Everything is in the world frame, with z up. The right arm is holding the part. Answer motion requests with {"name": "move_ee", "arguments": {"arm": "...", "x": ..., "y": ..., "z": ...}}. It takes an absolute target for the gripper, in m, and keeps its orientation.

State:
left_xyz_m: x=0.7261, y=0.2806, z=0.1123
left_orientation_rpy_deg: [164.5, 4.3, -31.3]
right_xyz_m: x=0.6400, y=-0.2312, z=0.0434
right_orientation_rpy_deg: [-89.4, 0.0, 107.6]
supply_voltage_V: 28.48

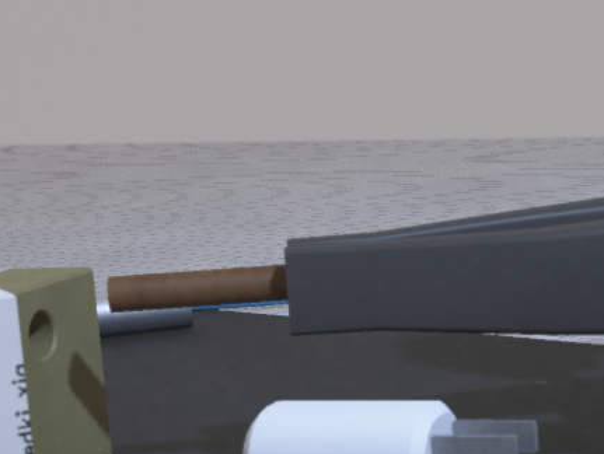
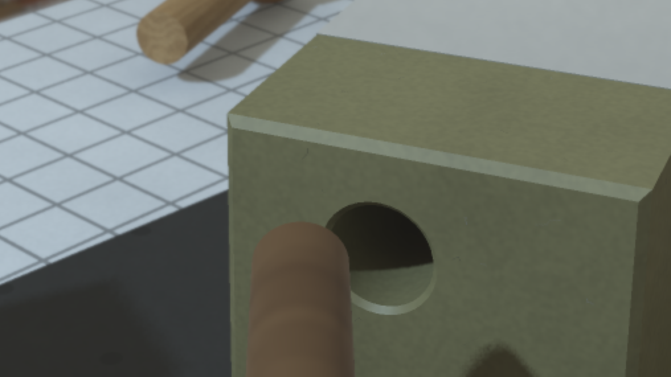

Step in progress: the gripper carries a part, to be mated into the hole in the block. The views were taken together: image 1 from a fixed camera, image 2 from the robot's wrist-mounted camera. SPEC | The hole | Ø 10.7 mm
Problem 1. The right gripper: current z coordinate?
0.0434 m
